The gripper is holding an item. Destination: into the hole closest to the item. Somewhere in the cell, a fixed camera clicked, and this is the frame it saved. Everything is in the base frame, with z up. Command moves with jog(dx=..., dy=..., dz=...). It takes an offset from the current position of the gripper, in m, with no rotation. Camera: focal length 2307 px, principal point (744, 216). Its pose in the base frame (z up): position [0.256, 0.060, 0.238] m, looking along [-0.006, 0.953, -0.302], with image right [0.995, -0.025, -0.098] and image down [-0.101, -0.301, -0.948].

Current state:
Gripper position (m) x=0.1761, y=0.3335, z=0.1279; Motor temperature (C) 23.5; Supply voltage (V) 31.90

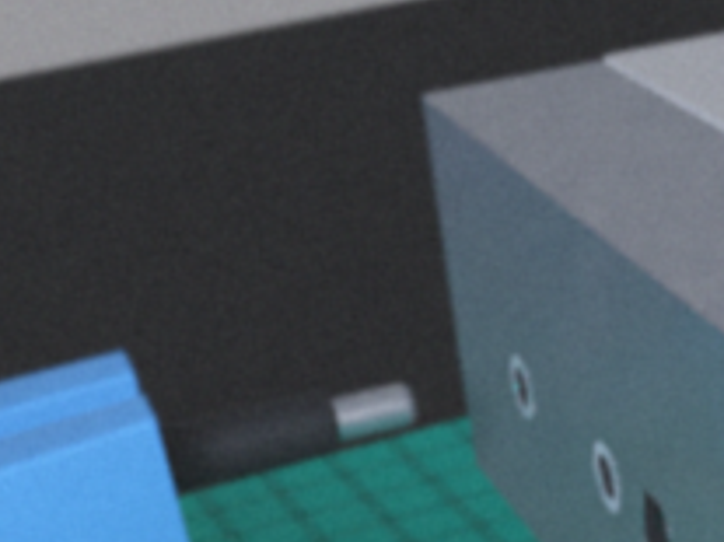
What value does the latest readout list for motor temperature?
23.5 C
